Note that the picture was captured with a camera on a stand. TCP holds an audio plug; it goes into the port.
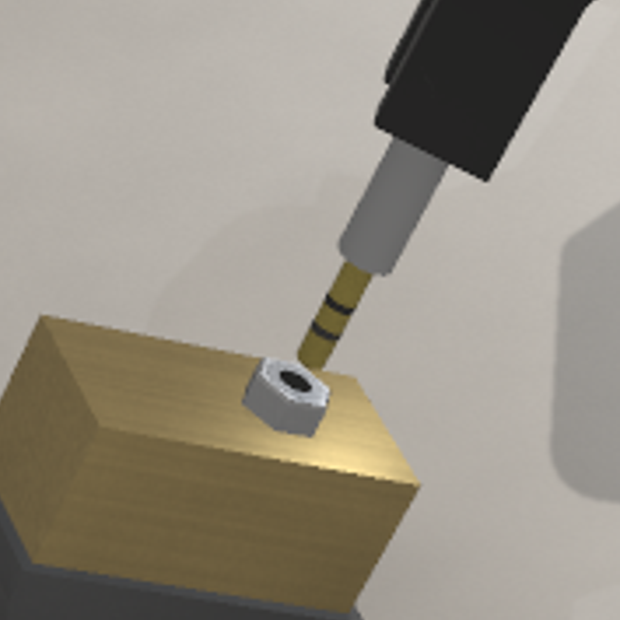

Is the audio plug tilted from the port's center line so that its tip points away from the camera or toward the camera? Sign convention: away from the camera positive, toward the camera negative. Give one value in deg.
0.0
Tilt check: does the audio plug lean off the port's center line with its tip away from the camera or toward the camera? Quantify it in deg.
0.0 degrees
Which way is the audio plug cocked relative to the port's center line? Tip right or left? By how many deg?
0.0 degrees
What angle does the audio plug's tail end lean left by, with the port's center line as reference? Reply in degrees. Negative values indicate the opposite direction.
0.0
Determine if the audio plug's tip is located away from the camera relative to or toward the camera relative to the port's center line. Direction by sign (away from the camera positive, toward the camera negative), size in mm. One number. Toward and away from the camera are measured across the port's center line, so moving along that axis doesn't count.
+1
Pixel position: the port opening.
(295, 381)
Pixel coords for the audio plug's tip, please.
(308, 363)
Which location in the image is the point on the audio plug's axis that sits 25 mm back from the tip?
(410, 170)
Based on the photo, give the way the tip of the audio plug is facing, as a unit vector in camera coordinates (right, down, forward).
[-0.40, 0.69, 0.61]
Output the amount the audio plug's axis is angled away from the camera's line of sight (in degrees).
65.2 degrees
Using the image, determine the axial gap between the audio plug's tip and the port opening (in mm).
2 mm
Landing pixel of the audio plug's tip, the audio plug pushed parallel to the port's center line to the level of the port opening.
(299, 380)
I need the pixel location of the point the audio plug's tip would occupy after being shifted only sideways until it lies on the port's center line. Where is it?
(304, 365)
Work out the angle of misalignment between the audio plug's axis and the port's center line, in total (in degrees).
0.0 degrees
